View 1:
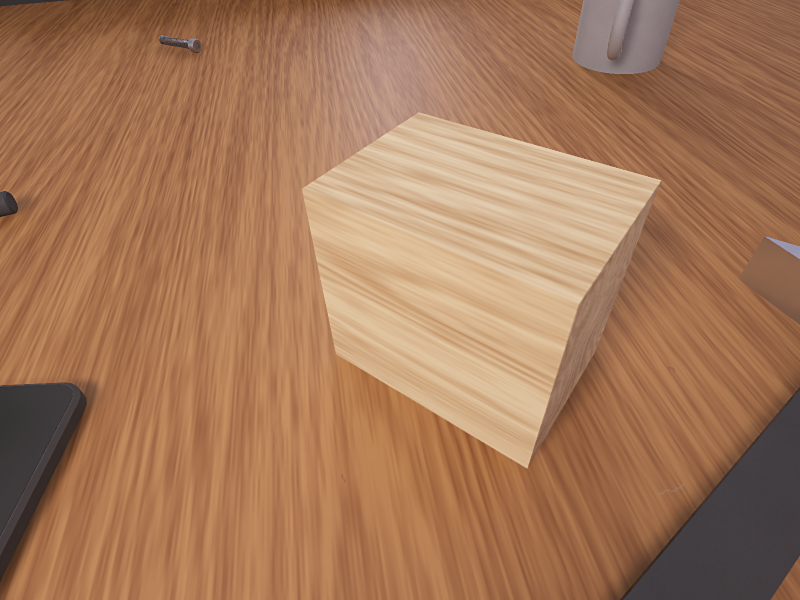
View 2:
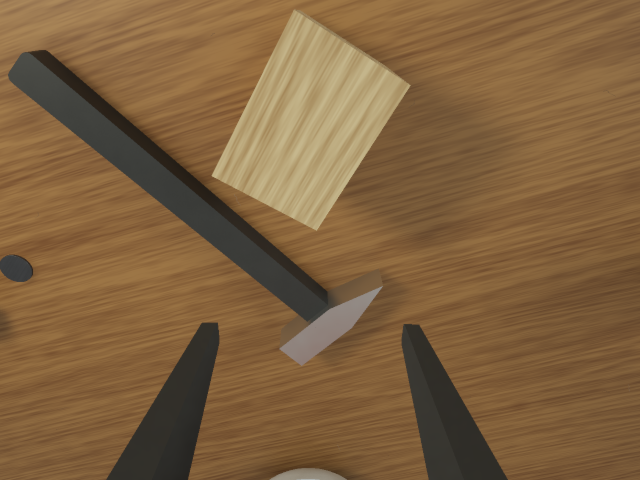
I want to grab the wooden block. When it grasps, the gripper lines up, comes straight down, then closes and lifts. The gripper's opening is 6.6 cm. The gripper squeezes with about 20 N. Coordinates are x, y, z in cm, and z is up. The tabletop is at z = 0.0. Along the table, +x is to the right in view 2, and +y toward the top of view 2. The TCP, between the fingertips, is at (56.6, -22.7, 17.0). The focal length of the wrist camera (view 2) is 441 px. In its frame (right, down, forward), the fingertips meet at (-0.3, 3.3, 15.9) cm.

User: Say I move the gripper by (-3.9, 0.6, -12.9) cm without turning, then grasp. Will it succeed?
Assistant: No.
